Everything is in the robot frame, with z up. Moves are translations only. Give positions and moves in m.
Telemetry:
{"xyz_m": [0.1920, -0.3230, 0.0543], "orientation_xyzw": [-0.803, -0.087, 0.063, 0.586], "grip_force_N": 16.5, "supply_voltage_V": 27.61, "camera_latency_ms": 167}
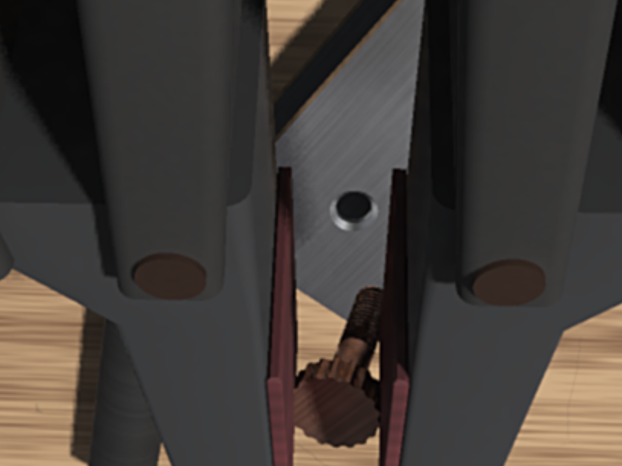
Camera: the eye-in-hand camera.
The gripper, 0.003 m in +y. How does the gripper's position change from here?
[0.0000, 0.0030, 0.0000]

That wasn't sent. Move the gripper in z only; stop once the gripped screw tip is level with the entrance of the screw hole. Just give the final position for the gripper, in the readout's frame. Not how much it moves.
[0.1920, -0.3230, 0.0287]
